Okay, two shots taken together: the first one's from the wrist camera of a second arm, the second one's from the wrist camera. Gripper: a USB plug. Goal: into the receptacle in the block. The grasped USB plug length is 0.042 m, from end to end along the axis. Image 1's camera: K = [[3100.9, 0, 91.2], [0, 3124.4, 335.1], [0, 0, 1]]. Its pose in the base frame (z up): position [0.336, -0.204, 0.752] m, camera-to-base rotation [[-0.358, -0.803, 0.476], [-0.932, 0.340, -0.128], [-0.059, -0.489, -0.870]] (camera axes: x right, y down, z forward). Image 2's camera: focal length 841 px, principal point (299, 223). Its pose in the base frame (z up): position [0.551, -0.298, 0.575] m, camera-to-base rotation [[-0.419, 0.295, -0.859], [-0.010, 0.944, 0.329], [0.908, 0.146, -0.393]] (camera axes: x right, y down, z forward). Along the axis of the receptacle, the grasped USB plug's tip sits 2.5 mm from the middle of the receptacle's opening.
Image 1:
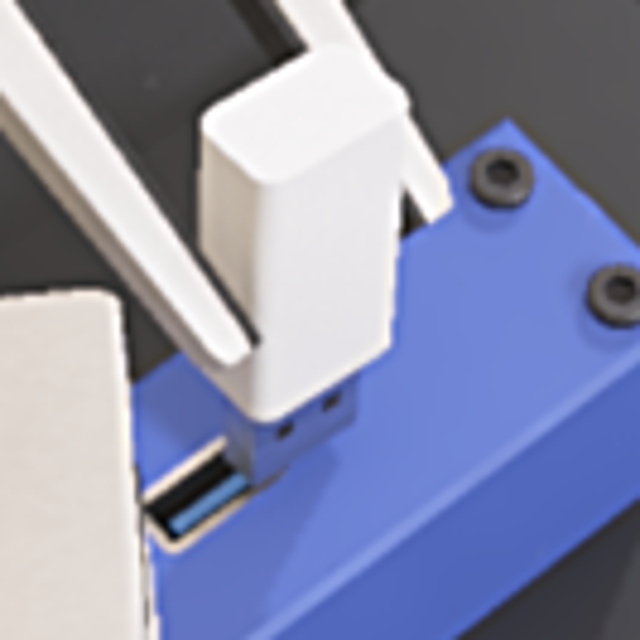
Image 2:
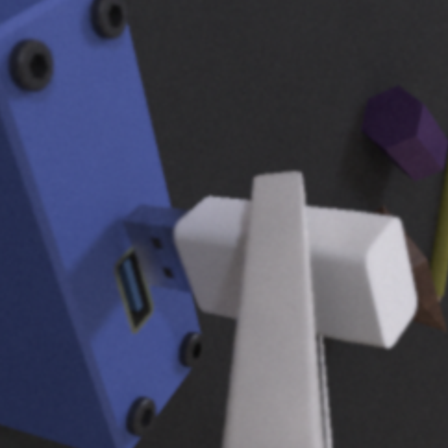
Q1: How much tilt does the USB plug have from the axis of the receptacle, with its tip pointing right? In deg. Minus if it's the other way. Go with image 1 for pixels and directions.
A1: -2

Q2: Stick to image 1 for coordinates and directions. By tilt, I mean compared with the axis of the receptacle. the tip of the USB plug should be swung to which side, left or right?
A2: right
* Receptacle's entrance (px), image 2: (134, 289)

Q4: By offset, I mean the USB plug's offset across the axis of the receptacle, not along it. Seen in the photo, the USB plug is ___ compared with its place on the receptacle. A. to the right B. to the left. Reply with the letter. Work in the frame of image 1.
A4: A

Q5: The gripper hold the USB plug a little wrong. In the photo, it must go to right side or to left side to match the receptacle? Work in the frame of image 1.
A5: Left side
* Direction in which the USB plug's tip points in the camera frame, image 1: [0.02, 0.64, 0.77]

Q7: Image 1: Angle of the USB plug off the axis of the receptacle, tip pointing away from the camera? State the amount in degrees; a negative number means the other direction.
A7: -10

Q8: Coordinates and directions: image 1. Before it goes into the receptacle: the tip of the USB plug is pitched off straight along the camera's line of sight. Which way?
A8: Toward the lens
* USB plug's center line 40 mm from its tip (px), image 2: (378, 281)

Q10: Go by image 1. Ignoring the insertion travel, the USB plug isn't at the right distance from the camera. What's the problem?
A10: It's too far from the camera.

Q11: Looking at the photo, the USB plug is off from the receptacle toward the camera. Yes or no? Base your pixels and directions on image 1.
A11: No
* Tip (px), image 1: (290, 439)
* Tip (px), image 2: (143, 245)
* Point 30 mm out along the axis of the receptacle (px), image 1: (200, 320)
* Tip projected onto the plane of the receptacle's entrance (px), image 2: (130, 242)
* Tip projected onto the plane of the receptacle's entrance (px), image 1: (290, 452)
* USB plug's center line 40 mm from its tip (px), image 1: (304, 129)
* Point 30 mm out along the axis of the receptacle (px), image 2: (311, 327)

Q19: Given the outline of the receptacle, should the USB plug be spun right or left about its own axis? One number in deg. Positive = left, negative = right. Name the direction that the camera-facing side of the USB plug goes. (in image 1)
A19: 0
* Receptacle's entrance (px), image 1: (210, 487)

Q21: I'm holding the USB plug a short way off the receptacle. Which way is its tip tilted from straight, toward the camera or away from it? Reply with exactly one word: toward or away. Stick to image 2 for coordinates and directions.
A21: away
